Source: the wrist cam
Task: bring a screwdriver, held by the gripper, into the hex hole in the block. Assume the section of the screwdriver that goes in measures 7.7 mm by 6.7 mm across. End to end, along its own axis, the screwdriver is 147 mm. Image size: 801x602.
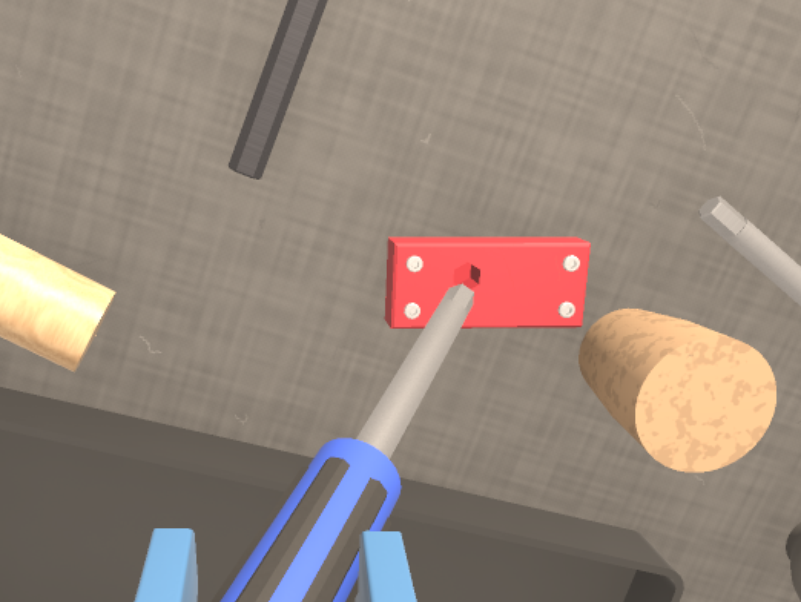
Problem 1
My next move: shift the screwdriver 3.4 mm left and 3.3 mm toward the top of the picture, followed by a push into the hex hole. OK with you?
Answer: No. That move goes the wrong way. Tilt the screwdriver's back end 28 degrees right and 15 degrees toward the top of the picture, pivoting on its tip. Shift the screwdriver 3.4 mm right and 3.3 mm toward the top of the picture. Then slide it straight in.

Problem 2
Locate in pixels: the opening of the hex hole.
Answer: (466, 277)

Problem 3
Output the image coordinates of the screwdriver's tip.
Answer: (461, 295)

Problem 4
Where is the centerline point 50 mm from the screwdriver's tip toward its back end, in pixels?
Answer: (401, 398)

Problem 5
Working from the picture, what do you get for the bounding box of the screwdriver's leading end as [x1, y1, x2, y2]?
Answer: [450, 285, 472, 306]

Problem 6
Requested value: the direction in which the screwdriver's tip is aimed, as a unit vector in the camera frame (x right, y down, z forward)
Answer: [0.43, -0.47, 0.77]

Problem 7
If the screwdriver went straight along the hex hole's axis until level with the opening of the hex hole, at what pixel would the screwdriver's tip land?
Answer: (453, 288)
